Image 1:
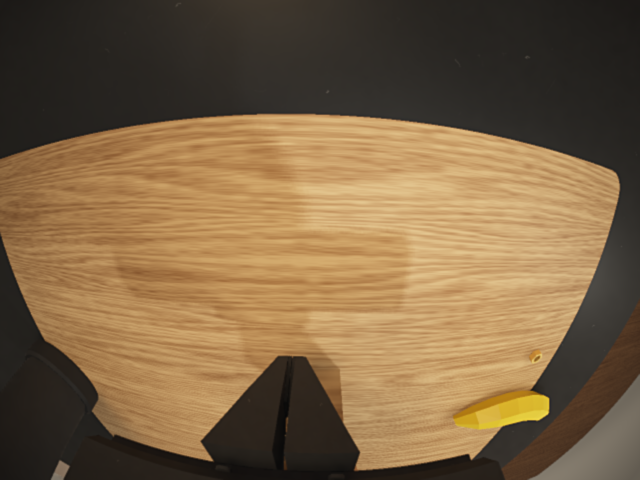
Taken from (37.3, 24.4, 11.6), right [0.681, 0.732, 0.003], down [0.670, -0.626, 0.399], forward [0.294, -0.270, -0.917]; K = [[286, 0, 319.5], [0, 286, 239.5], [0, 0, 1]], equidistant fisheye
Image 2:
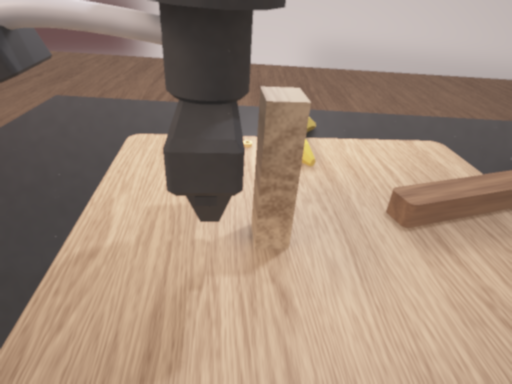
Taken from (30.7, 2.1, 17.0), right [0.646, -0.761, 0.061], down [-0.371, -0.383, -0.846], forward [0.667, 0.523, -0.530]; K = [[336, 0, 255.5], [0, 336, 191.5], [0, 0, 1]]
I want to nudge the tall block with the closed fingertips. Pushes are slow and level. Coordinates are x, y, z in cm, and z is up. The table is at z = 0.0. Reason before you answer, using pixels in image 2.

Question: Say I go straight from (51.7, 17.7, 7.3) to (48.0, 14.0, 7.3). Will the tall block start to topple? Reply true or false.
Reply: Center of mass: (275, 173)
Path: (269, 124) to (278, 152)
The push is 7.3 cm up, and the edge of the base is 1.5 cm past the center of mass.
Tipping takes table friction over about 0.2, and most tables have more.
Answer: true
